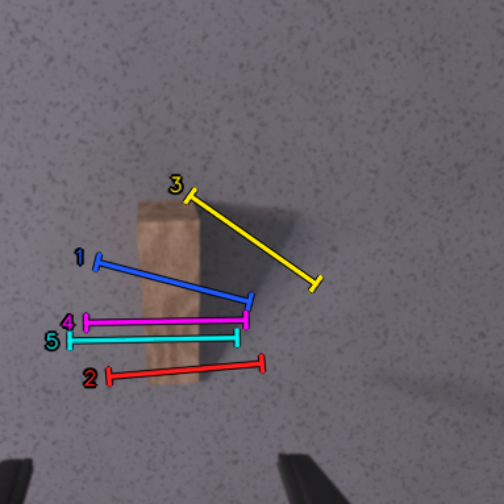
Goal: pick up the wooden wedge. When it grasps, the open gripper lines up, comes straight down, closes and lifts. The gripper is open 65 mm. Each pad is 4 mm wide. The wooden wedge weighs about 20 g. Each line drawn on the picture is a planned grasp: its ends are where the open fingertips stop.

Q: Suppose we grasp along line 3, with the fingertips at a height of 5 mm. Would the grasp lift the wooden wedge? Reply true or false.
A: false
